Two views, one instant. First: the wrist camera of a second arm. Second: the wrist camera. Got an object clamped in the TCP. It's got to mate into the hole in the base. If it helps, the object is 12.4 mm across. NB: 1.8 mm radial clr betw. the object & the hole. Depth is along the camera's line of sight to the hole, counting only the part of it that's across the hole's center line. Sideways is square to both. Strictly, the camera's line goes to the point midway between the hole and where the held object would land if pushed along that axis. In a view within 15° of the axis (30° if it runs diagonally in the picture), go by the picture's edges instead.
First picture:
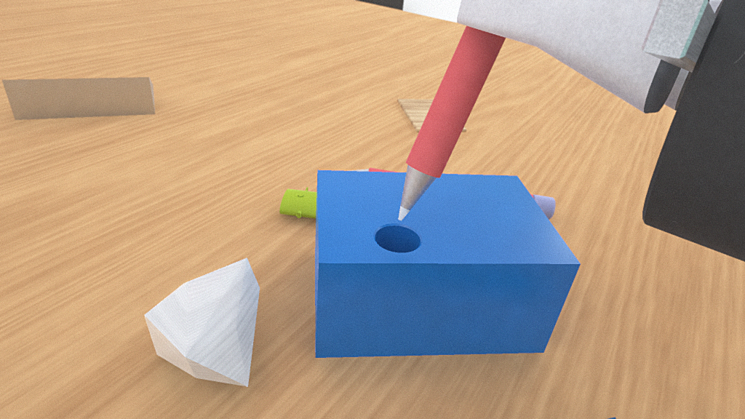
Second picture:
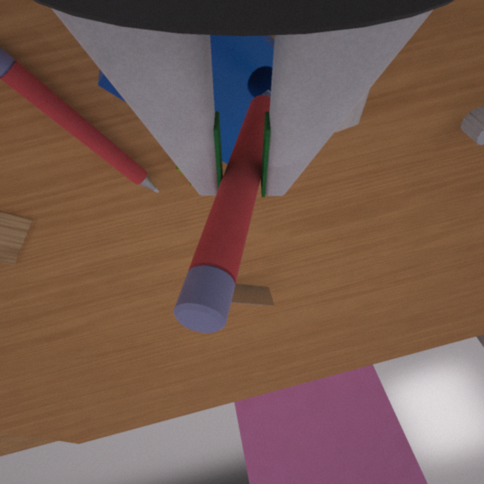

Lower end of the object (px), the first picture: (399, 219)
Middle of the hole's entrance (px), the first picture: (397, 237)
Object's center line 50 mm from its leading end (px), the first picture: (464, 78)
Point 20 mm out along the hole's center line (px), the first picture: (405, 187)
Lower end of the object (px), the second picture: (268, 91)
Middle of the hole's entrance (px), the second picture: (263, 83)
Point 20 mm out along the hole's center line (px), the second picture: (274, 104)
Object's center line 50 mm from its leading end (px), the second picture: (251, 147)
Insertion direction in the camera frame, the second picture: [-0.21, -0.77, 0.60]
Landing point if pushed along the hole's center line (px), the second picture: (264, 83)
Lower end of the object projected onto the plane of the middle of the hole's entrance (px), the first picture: (397, 237)
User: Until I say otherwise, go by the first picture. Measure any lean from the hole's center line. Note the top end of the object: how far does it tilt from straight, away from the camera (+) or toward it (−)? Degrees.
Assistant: 17°
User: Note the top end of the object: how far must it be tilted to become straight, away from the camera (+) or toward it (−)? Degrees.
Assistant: -17°
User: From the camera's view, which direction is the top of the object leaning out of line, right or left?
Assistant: Right
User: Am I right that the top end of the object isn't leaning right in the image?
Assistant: No
